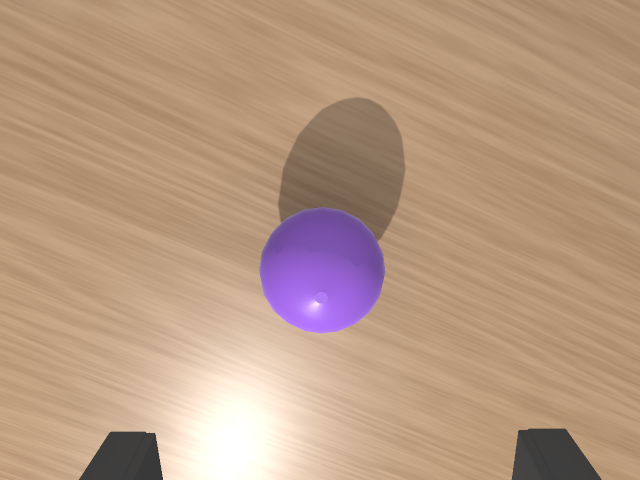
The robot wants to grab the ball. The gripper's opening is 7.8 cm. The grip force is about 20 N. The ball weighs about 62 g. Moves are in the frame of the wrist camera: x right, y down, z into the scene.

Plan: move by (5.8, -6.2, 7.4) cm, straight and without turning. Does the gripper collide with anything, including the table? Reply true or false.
false
